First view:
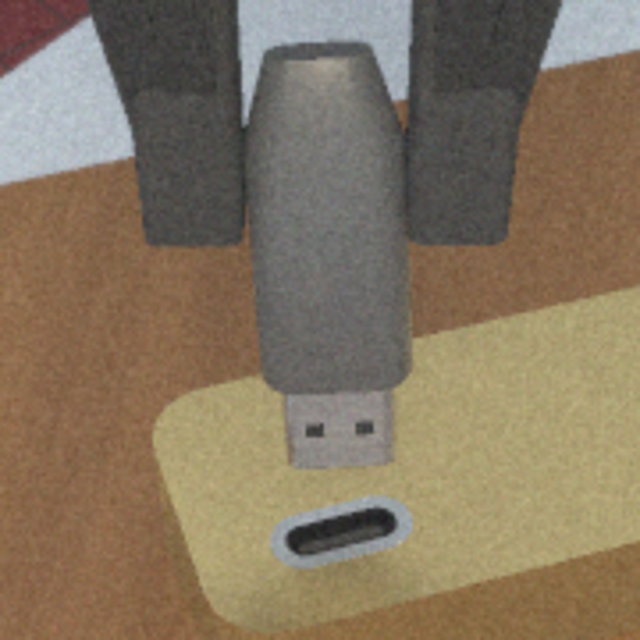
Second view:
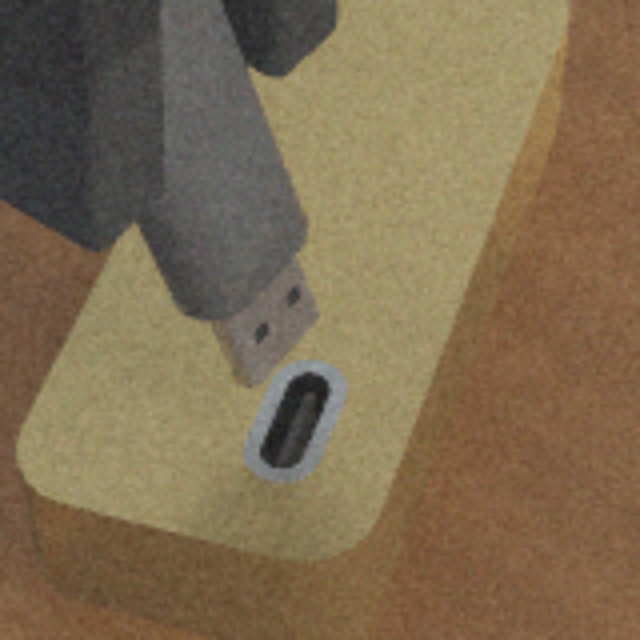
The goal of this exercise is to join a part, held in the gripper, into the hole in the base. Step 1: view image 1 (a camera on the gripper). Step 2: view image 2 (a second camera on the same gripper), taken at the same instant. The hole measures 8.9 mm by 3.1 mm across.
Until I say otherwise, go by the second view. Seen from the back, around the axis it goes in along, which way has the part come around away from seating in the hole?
Clockwise

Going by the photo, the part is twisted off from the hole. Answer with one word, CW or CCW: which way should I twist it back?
CCW

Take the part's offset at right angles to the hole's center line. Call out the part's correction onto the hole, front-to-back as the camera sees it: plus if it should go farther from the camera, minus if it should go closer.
-0.9 mm

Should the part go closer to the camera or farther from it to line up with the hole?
Closer

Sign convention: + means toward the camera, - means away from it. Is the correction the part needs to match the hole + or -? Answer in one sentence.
The correction is +.

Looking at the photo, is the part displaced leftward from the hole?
Yes

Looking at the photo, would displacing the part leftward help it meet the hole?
No

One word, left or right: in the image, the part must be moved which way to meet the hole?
right

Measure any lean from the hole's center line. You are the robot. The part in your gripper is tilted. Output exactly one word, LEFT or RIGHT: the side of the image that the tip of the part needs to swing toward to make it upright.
LEFT

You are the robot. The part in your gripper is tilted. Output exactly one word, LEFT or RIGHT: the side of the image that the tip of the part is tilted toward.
RIGHT

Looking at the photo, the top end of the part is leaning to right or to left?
left

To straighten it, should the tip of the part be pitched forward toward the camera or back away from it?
The tip should be pitched back away from the camera.

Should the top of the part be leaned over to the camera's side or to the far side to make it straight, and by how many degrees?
To the camera's side, 10 degrees.

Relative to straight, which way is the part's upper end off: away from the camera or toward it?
Its upper end is off away from the camera.
